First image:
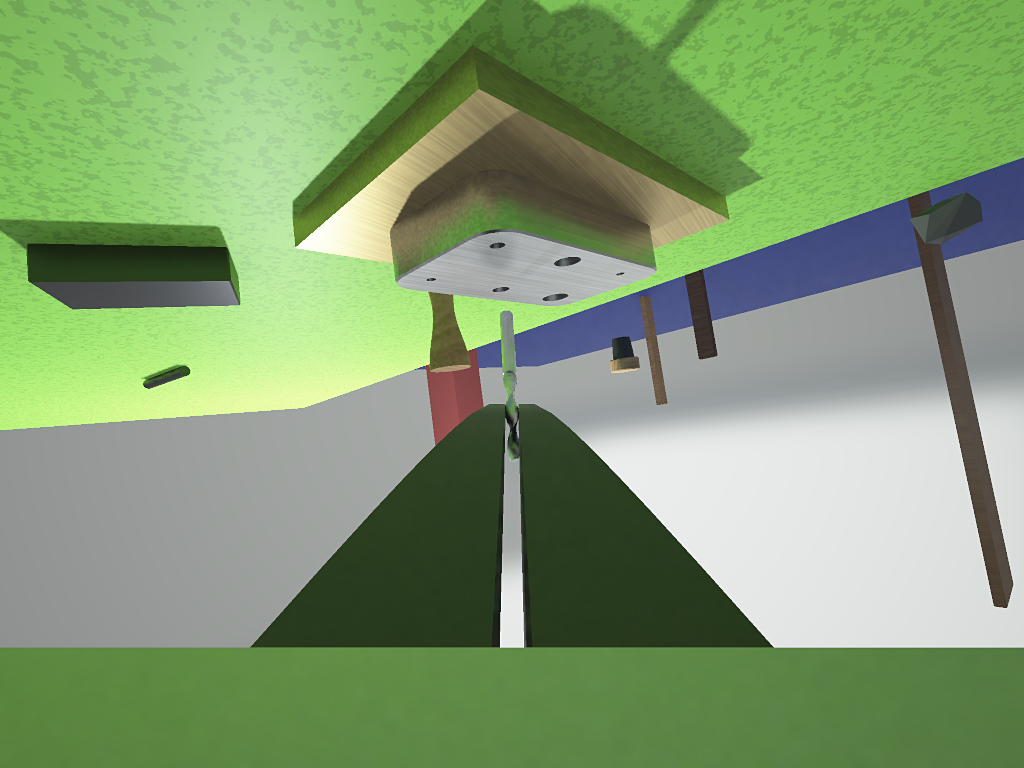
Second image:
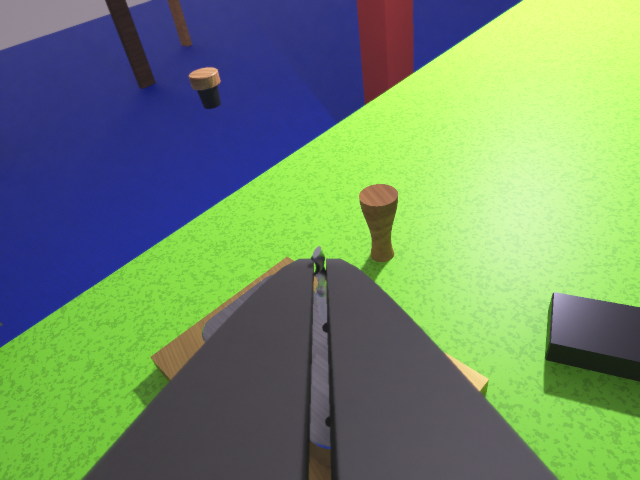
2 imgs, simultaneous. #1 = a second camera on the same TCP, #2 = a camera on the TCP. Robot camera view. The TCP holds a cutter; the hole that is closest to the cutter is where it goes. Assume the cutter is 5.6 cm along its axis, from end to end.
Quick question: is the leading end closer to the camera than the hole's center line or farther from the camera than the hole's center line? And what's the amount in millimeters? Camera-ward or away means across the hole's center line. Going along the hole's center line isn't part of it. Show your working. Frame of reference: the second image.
The second image: leading end at (325, 315), hole at (329, 327)
The first image: leading end at (506, 313), hole at (500, 289)
Let g be the gap along the axis, d the offset away from the second image's camera, and s the offset to the right in the second image
s ≈ -0.8 mm
In the second image it looks 5.5 mm out along the axis: 0.64 g + 0.76 d = 5.5
In the first image it looks 8.8 mm out along the axis: 0.96 g + 0.27 d + 0.03 s = 8.8
Solving: g = 9.4 mm, d = -0.7 mm
Final answer: Closer, 0.7 mm
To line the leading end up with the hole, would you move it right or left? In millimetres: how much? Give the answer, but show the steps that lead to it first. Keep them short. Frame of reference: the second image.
Leading end at (325, 315), hole at (329, 327)
Gap along the axis ≈ 9.4 mm
Pushed straight in, it lands at (327, 328)
Its miss has a component of 1.8 px left
Scale that way ≈ 2.21 px/mm
Offset = 1.8 / 2.21 = 0.8 mm
Final answer: Right, 0.8 mm
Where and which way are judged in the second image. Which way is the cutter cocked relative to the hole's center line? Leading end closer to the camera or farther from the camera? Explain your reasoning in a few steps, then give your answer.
If it were straight, the cutter would be seen about 42° from end-on
It's seen about 22° from end-on
Its back end leans 42 - 22 = 20° closer to the camera, so its leading end points farther from the camera
Final answer: Farther
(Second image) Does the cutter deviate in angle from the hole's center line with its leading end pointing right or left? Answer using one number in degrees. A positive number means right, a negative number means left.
-1
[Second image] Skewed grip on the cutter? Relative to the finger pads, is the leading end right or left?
Right
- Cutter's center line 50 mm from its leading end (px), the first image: (514, 441)
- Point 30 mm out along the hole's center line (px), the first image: (511, 368)
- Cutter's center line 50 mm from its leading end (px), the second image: (318, 260)
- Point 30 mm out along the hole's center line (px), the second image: (320, 280)
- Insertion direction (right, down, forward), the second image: [0.13, 0.76, 0.63]
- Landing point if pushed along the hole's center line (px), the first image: (502, 288)
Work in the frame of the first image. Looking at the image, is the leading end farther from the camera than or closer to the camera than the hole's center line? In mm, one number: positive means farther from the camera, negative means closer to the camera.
-0.8
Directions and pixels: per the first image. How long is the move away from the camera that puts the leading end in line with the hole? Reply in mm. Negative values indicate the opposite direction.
0.8
